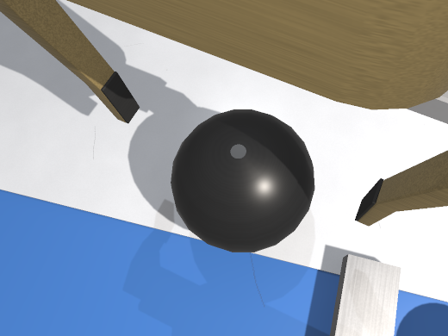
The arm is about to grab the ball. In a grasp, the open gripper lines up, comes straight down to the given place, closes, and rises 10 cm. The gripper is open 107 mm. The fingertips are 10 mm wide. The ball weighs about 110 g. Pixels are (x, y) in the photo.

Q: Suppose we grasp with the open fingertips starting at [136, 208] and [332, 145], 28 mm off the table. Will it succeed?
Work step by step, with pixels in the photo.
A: Way in: clear.
The fingers overlap it by 42 mm from their tips.
Width at the pads: 69 mm
Once gripped, the pads press on it head-on.
Weight: about 110 g
Center of mass: [244, 180], 5 mm horizontally from the middle of where it's gripped
The pads can hold that.
Answer: Yes
